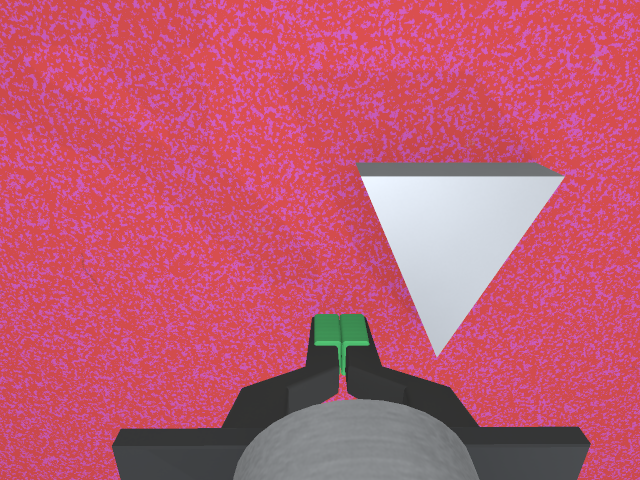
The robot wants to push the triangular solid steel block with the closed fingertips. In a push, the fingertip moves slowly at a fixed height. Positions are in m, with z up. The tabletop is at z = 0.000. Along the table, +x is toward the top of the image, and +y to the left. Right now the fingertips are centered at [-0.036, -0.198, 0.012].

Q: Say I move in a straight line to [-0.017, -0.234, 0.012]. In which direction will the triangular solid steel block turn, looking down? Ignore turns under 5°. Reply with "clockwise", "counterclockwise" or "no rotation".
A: counterclockwise

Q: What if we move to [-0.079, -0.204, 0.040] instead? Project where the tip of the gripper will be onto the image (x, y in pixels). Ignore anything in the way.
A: [357, 475]

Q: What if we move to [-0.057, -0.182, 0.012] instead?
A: [296, 373]
